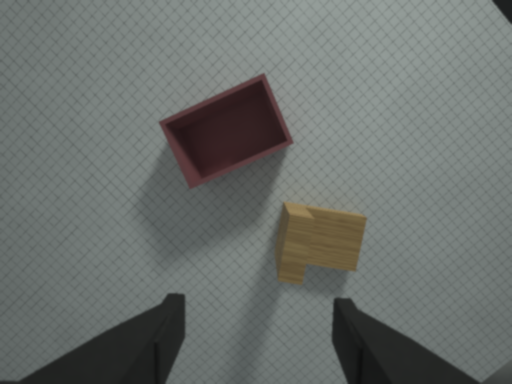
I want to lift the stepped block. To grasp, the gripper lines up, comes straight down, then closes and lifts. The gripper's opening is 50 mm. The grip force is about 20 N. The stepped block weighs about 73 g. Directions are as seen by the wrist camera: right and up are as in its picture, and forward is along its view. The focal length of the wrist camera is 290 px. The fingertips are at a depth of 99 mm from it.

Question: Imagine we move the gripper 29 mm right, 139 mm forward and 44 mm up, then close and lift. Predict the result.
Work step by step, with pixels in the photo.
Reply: Open fingertips: [261, 190] and [322, 191]
Their height above the table: 47 mm
Way in: clear.
Between the pads: nothing. They close 9 mm to the side of it.
Answer: The fingers miss it, and close on air.
